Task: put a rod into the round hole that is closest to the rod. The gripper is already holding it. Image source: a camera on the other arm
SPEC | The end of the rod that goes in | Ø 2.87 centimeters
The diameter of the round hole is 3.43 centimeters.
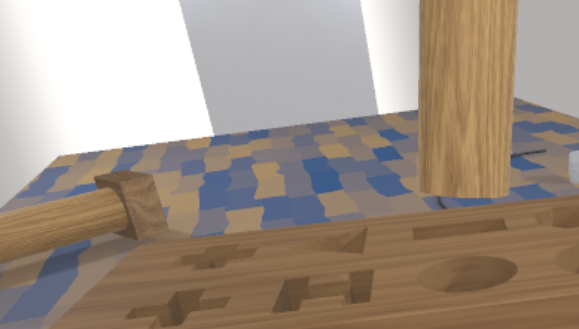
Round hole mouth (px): (467, 273)
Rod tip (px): (463, 191)
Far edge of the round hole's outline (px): (465, 256)
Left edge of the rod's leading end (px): (417, 189)
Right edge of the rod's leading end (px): (508, 193)
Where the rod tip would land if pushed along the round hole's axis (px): (473, 278)
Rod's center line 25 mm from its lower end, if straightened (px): (453, 109)

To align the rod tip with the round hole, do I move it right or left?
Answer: Left

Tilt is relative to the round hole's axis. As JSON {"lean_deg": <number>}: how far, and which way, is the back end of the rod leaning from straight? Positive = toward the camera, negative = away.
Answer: {"lean_deg": -7}

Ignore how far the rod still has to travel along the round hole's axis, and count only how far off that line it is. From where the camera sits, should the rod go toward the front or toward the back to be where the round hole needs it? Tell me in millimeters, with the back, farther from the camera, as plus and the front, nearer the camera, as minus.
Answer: +5.7 mm

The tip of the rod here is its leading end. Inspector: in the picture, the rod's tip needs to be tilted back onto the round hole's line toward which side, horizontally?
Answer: Right
